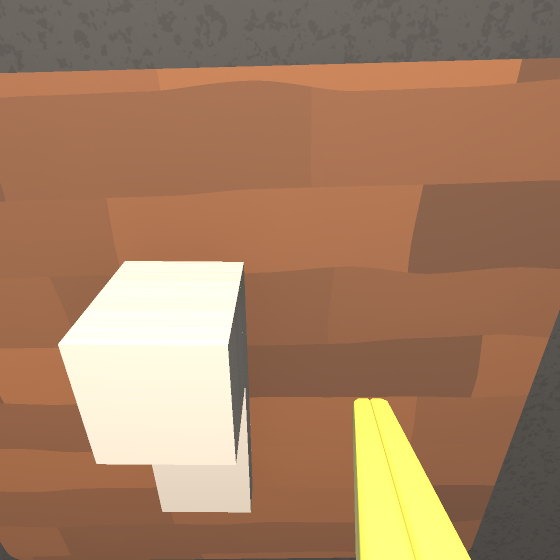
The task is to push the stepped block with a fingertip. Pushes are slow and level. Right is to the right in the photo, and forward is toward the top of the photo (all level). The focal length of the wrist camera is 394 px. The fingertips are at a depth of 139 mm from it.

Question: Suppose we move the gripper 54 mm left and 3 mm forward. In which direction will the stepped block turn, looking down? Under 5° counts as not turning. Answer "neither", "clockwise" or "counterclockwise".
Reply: neither

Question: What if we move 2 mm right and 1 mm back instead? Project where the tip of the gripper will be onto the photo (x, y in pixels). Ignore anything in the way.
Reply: (375, 405)
